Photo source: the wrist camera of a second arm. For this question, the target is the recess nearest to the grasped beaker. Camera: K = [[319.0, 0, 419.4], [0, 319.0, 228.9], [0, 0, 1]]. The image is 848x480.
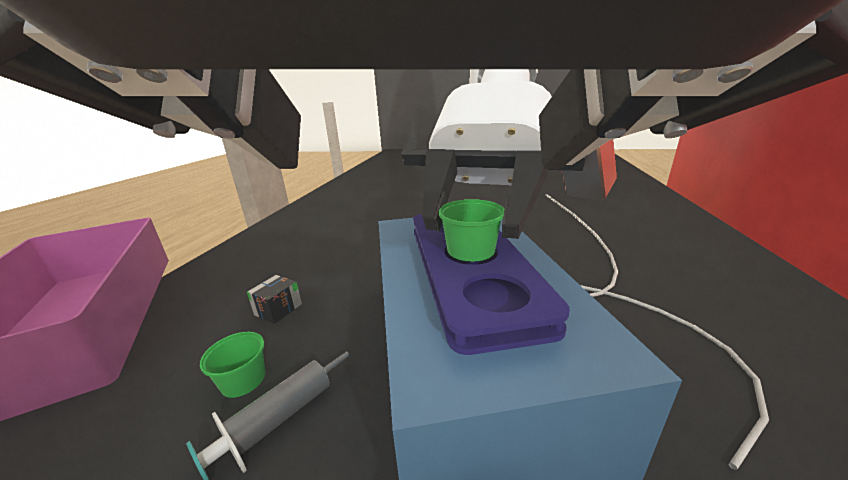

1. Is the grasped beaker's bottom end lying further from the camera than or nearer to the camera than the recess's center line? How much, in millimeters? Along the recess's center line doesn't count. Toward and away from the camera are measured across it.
0.0 mm
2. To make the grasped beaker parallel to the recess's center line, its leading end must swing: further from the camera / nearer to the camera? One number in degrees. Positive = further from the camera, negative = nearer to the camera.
0
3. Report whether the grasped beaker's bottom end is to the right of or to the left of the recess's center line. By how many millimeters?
0.0 mm
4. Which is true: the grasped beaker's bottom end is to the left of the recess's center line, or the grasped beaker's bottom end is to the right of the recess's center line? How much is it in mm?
0.0 mm
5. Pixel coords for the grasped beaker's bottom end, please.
(470, 249)
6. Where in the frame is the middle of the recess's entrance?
(470, 251)
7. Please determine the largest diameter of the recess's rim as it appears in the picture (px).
54
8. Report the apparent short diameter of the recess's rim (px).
25
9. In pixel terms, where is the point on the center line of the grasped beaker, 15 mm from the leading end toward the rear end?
(471, 228)
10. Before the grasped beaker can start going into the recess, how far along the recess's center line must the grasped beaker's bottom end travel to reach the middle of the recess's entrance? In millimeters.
1.1 mm
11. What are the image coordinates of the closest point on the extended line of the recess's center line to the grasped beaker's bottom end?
(470, 249)
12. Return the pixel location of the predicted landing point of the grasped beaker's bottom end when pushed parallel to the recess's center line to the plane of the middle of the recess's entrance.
(470, 251)
